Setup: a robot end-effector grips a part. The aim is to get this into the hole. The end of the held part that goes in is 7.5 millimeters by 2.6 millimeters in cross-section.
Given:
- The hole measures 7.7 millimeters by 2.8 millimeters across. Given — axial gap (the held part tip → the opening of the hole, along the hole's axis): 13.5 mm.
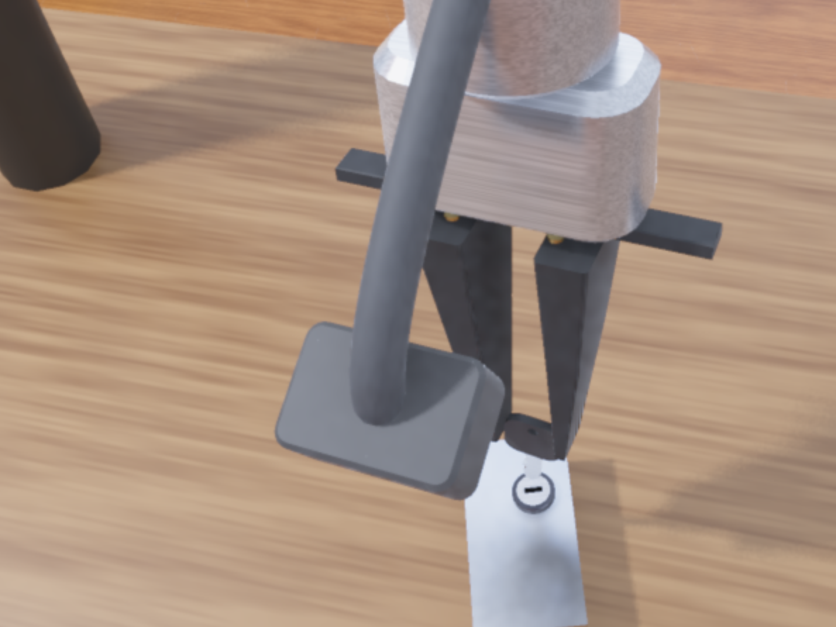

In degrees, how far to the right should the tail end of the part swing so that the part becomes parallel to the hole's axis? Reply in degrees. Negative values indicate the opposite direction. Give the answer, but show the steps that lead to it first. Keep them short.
Lower end at (531, 475)
30 mm back along its center line: (533, 438)
If it were straight, that would be at (525, 438)
The difference has a component of 8.0 px to the right
At about 2.63 px/mm, that's 8.0 / 2.63 = 3.0 mm
Its tail end leans asin(3.0 / 30) = 6° that way, so its lower end points to the left
=> -6
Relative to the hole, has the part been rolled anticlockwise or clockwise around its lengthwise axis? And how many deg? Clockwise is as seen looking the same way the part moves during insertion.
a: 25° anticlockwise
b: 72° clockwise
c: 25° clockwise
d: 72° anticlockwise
c
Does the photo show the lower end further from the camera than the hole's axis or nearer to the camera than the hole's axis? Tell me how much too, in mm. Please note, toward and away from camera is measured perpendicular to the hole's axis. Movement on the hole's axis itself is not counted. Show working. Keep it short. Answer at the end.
Lower end at (531, 475), hole at (533, 489)
Gap along the axis ≈ 13.5 mm
Pushed straight in, it lands at (533, 491)
Its miss has a component of 1.7 px nearer to the camera
Scale that way ≈ 2.22 px/mm
Offset = 1.7 / 2.22 = 0.8 mm
=> Nearer, 0.8 mm
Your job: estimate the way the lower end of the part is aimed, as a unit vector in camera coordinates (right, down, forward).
[-0.03, 0.64, 0.77]
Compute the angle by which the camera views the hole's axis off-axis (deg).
28°
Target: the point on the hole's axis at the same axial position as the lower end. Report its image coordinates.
(531, 474)
